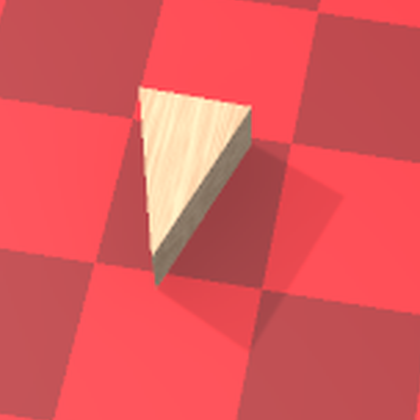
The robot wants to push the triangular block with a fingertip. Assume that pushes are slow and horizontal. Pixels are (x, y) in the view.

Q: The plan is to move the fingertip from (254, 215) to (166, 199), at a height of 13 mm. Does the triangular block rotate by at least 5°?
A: Yes.
